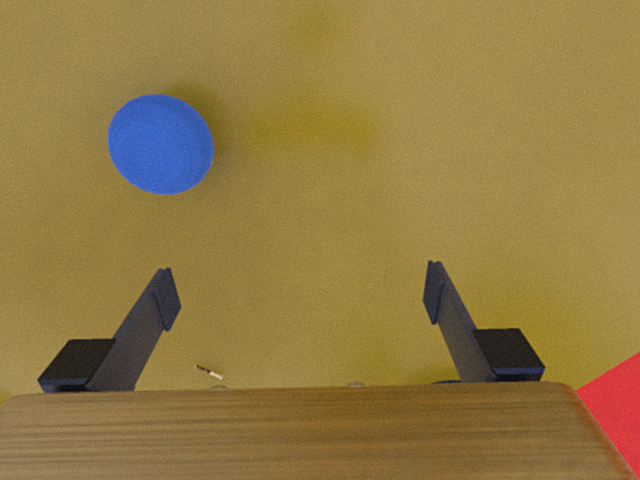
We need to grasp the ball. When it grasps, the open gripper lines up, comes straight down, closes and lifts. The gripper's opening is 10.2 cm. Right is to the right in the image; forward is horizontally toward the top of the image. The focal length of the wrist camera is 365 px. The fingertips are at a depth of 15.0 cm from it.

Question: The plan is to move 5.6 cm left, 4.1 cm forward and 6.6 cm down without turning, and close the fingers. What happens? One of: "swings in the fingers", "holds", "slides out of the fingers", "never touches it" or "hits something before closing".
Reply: holds
